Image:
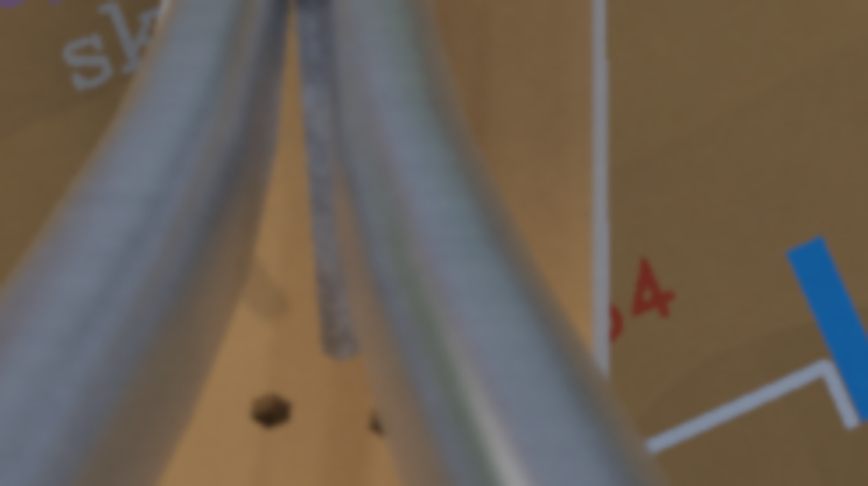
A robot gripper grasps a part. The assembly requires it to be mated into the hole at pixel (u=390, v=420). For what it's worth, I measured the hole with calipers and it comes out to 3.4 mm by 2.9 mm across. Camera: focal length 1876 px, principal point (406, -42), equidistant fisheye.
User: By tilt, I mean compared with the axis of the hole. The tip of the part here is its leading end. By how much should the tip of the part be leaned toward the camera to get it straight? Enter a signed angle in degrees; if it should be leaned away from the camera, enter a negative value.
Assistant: -6°
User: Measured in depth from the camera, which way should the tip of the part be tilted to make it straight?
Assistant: Away from the camera
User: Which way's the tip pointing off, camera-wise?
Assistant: Toward the camera.
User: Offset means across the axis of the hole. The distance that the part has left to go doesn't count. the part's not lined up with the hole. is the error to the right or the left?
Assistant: to the left
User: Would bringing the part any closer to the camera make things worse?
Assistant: No
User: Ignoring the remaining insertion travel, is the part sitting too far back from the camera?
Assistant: Yes.
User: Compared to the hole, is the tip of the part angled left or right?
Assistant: Right.
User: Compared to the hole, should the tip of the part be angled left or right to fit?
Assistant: Left.
